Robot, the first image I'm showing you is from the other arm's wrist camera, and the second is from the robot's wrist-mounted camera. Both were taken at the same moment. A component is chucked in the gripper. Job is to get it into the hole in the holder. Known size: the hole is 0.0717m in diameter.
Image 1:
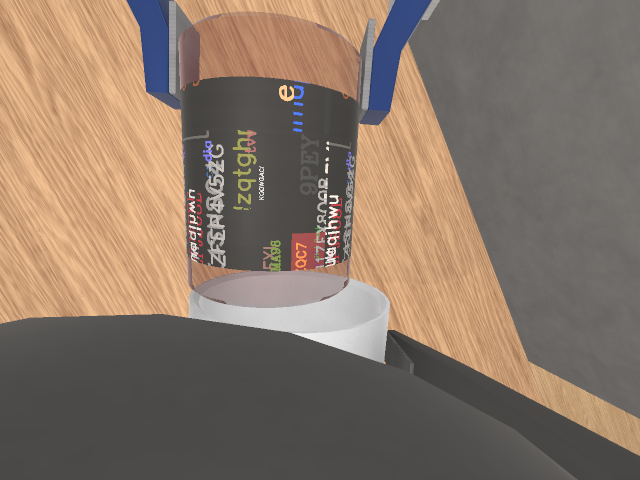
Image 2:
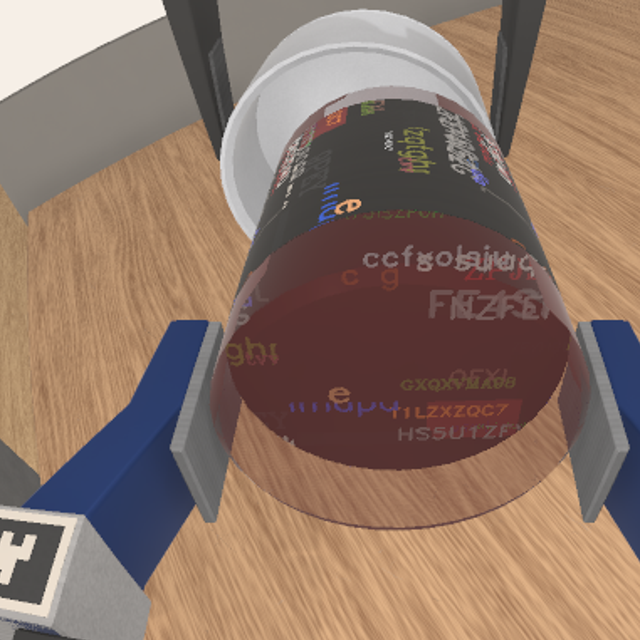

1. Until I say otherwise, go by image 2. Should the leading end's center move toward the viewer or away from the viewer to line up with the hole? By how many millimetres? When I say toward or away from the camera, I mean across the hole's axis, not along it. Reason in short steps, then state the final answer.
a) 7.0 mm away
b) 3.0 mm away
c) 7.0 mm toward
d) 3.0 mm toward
Image 2: leading end at x=391, y=195, hole at x=358, y=177
Image 1: leading end at x=271, y=279, hole at x=293, y=292
Let g be the gap along the axis, d the offset away from image 2's camera, and s the offset to the right in image 2
s ≈ 9.6 mm
In image 2 it looks 3.9 mm out along the axis: 0.47 g + 0.88 d - 0.05 s = 3.9
In image 1 it looks 4.7 mm out along the axis: 0.95 g + 0.29 d + 0.04 s = 4.7
Solving: g = 3.6 mm, d = 3.0 mm
=> d
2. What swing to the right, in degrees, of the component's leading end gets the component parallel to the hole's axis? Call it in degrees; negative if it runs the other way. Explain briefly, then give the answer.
Leading end at x=391, y=195
50 mm back along its center line: x=396, y=303
If it were straight, that would be at x=389, y=311
The difference has a component of 6.2 px to the right
At about 4.76 px/mm, that's 6.2 / 4.76 = 1.3 mm
Its back end leans asin(1.3 / 50) = 1° that way, so its leading end points to the left
=> 1
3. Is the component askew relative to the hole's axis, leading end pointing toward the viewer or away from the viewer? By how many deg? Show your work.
Leading end at x=391, y=195
50 mm back along its center line: x=396, y=303
If it were straight, that would be at x=389, y=311
The difference has a component of 8.0 px toward the viewer
At about 3.66 px/mm, that's 8.0 / 3.66 = 2.2 mm
Its back end leans asin(2.2 / 50) = 3° that way, so its leading end points away from the viewer
=> 3° away
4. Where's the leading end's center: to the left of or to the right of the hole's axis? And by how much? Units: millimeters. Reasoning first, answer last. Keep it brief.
Leading end at x=391, y=195, hole at x=358, y=177
Gap along the axis ≈ 3.5 mm
Pushed straight in, it lands at x=391, y=189
Its miss has a component of 34.7 px to the right
Scale that way ≈ 3.59 px/mm
Offset = 34.7 / 3.59 = 9.7 mm
=> 9.7 mm right
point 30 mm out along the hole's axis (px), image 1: x=297, y=218
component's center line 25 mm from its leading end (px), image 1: x=272, y=220
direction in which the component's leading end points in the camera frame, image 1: [-0.04, 0.98, 0.18]
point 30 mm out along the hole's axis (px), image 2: x=351, y=235
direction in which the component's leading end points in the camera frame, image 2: [-0.03, -0.66, 0.75]
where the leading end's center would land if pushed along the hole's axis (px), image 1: x=271, y=287
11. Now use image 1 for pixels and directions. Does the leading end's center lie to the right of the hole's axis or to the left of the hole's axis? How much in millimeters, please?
8.9 mm left
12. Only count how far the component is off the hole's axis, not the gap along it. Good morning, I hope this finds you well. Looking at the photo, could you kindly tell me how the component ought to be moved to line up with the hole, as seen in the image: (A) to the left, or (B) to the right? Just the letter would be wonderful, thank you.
B
